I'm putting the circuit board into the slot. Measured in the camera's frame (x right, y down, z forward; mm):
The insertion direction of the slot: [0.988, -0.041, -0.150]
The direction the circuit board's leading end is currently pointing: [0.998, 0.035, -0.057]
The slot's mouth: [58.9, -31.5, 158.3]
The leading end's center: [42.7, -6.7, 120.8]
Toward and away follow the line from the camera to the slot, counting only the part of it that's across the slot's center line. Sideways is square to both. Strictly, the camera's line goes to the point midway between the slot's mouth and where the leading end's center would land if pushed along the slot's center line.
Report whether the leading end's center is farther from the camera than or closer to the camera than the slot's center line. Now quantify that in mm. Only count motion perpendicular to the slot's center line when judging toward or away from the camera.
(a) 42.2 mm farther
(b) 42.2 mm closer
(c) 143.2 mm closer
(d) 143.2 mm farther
b
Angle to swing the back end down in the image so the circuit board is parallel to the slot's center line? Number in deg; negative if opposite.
5.0
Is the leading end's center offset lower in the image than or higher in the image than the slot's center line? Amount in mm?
Lower, 19.4 mm
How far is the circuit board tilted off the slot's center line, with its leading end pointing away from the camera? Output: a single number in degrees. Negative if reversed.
4.8
